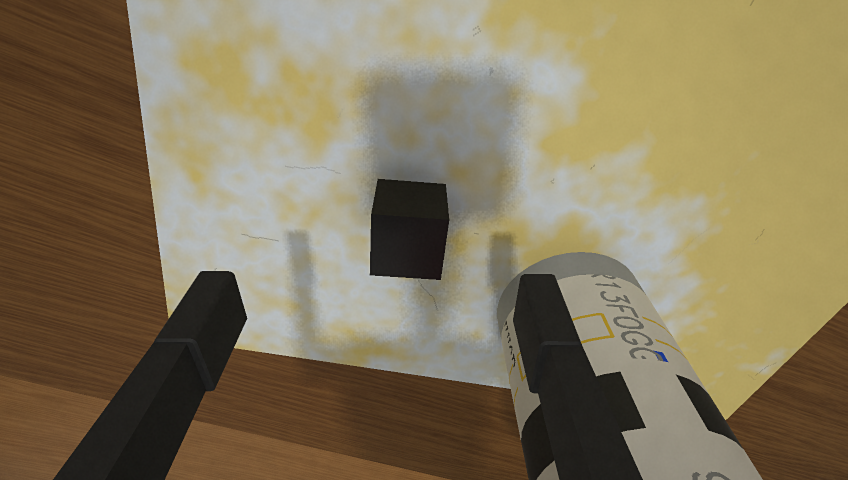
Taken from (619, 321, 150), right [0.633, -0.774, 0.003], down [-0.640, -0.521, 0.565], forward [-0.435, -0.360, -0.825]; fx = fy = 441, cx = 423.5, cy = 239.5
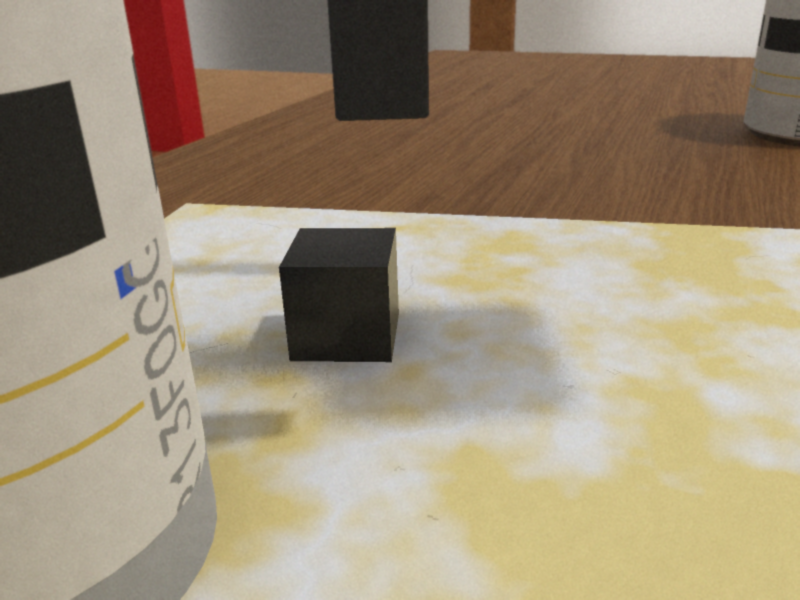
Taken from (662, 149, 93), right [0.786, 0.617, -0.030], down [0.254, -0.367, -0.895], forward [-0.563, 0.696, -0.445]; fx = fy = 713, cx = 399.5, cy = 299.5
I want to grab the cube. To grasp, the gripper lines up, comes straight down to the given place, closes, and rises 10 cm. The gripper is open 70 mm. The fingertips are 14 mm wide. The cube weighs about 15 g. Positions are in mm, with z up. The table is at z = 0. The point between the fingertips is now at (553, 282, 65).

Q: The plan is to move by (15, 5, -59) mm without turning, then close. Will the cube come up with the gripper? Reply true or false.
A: false

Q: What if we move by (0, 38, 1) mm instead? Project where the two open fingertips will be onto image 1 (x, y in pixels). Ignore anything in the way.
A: (84, 218) and (399, 221)

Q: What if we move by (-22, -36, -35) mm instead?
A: (336, 314) and (524, 316)
